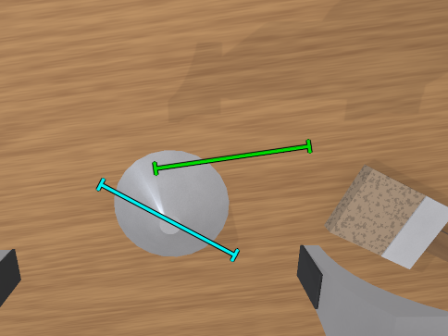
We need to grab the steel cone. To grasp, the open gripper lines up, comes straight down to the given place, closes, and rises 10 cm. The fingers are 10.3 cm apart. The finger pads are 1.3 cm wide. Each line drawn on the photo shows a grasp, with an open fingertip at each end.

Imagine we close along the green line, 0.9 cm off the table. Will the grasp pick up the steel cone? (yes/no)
no
